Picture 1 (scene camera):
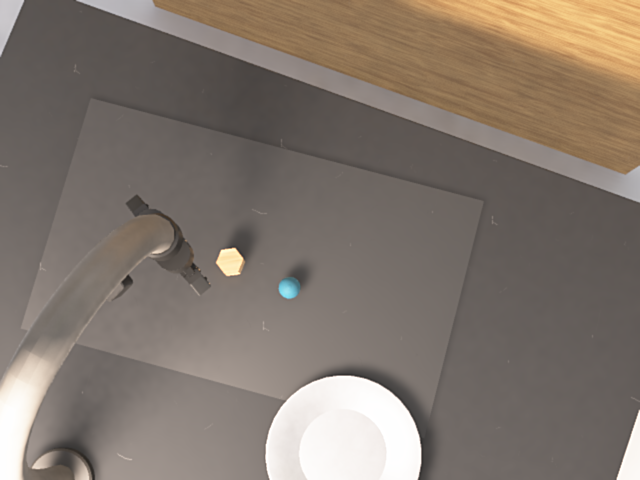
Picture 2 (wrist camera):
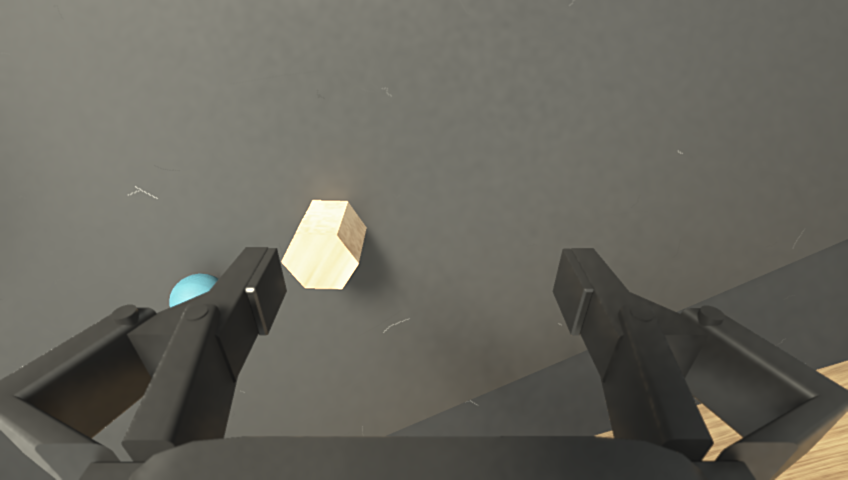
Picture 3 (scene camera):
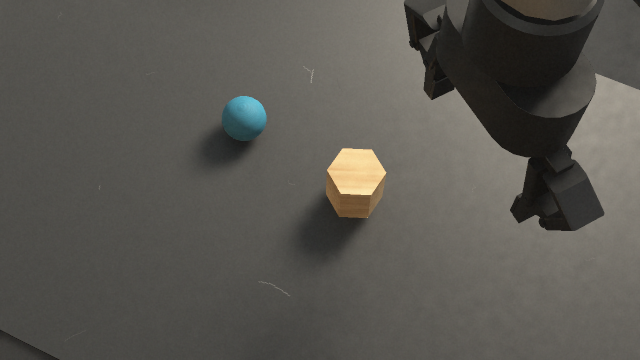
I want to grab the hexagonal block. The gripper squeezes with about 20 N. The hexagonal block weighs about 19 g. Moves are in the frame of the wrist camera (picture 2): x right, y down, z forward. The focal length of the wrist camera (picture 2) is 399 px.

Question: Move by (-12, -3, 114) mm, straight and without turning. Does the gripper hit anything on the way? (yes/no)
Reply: yes
